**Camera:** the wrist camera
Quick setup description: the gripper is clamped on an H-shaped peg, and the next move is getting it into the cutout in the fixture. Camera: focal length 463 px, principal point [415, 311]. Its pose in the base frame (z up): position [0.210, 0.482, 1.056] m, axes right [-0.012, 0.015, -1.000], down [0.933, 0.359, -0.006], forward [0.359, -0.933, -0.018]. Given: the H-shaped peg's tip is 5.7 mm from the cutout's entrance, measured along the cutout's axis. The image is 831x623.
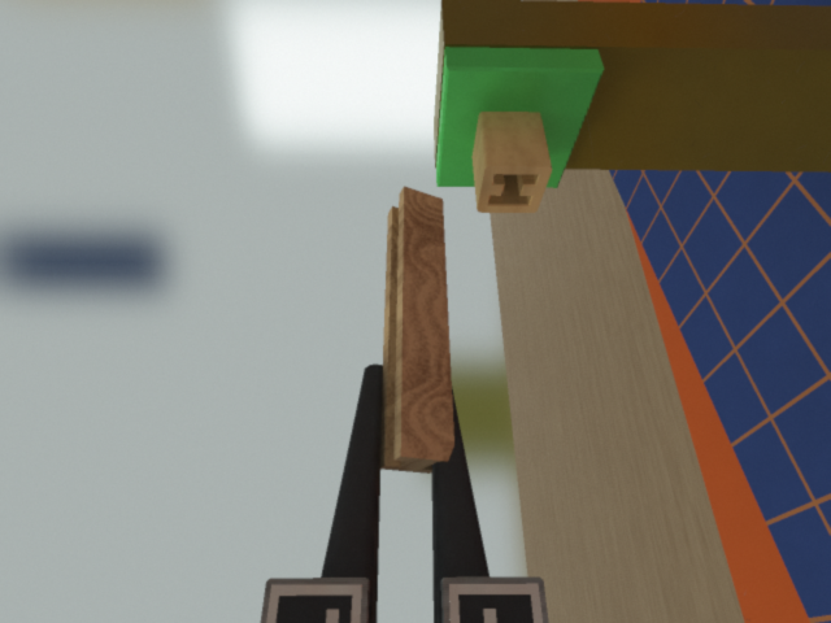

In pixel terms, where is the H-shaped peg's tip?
[414, 206]

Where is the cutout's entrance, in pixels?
[512, 191]

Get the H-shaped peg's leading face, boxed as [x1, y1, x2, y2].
[389, 186, 440, 224]

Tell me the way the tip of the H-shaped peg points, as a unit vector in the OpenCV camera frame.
[0.00, -0.86, 0.51]

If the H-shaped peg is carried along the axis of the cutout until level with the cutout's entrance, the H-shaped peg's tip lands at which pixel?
[414, 192]

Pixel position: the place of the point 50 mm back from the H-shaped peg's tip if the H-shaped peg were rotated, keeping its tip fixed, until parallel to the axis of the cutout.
[415, 361]

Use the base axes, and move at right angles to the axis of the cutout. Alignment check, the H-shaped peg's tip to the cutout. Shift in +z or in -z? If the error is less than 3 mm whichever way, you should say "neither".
-z

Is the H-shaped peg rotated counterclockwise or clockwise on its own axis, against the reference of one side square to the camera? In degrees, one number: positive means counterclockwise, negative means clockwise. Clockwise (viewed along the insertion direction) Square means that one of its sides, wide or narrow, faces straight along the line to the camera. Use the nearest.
-24

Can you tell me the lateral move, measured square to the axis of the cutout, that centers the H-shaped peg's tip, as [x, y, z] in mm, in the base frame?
[-0.7, 0.6, -29.6]

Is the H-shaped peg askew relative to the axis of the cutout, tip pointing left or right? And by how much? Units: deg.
0°

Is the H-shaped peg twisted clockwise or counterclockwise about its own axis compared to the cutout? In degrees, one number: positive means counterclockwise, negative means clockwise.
-23

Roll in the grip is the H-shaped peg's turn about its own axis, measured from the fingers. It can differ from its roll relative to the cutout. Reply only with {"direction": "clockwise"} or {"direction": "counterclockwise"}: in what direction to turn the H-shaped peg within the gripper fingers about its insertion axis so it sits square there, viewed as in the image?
{"direction": "counterclockwise"}

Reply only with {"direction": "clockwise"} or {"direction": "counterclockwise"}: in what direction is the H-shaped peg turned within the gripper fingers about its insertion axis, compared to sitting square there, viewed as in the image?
{"direction": "clockwise"}

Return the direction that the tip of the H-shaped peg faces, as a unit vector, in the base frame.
[-0.62, -0.79, 0.00]

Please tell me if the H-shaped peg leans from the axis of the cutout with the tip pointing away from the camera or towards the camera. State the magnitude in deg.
away, 1°

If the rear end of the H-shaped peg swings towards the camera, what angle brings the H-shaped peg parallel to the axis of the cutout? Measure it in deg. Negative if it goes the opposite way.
-1

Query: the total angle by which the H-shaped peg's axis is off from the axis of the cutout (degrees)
1°
